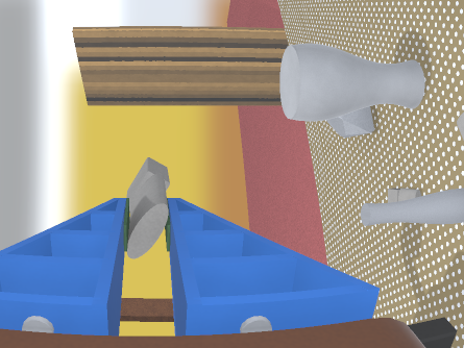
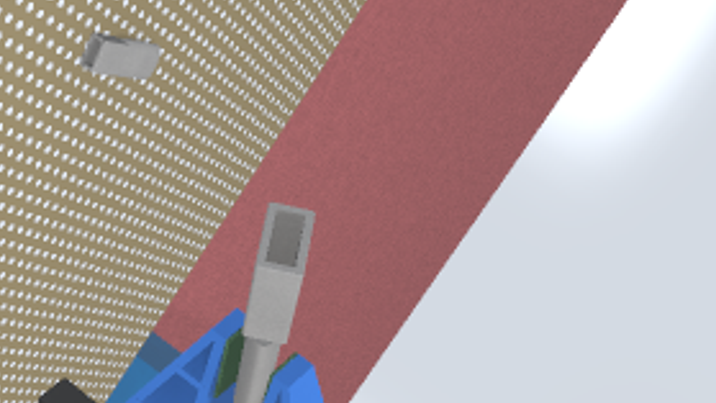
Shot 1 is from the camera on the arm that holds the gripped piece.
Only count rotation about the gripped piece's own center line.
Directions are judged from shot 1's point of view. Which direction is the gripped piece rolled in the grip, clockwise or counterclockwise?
Clockwise
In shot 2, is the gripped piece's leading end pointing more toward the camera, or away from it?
Toward
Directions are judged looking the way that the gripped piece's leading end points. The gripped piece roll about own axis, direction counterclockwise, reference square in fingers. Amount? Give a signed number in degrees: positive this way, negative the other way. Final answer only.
-30
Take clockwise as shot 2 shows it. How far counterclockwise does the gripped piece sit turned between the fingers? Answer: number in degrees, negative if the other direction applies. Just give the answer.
30
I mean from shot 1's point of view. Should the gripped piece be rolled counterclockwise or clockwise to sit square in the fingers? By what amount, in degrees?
30° counterclockwise
